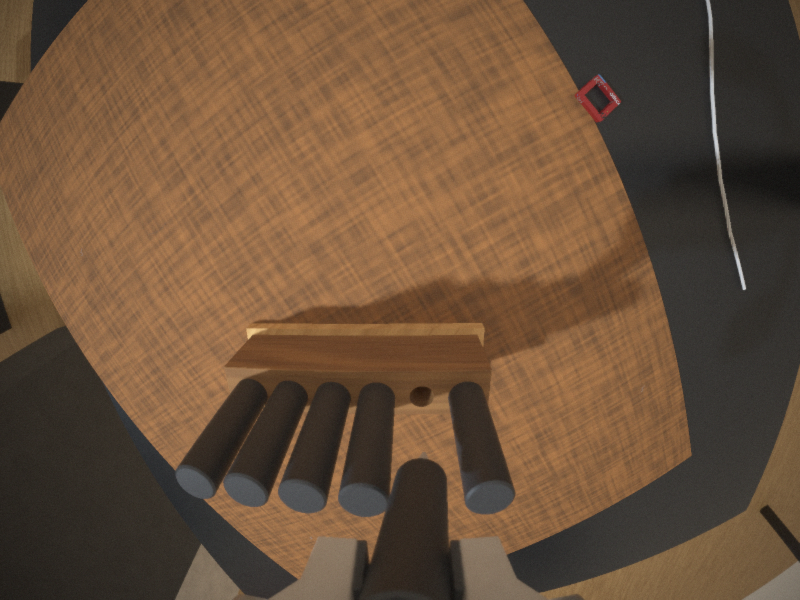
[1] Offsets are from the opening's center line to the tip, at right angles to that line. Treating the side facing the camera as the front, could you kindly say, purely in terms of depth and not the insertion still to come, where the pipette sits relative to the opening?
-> Behind it
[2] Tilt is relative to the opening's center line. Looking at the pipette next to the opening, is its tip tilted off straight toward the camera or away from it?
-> Its tip is tilted off away from the camera.
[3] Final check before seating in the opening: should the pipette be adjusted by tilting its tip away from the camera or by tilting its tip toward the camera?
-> It should be adjusted by tilting its tip 19.9° toward the camera.
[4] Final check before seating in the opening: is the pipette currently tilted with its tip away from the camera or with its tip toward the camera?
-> It is tilted with its tip 19.9° away from the camera.
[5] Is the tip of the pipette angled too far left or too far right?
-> Too far right
